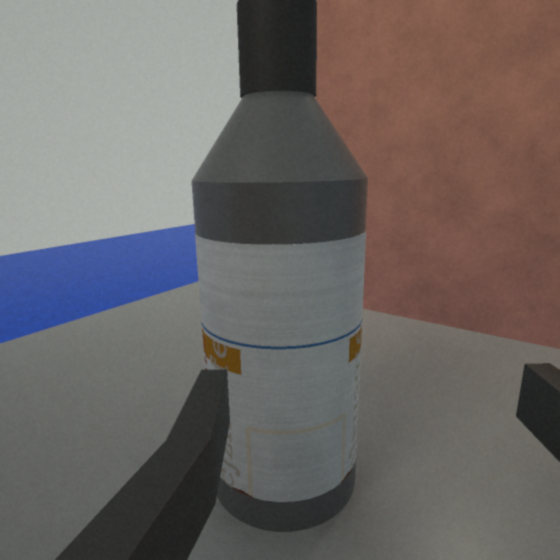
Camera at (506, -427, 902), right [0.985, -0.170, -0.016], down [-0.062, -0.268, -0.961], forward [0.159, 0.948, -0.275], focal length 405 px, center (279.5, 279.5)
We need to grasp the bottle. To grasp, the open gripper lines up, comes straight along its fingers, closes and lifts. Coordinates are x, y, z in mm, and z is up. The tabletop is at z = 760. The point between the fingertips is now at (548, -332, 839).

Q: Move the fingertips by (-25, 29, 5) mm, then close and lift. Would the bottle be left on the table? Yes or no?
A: Yes
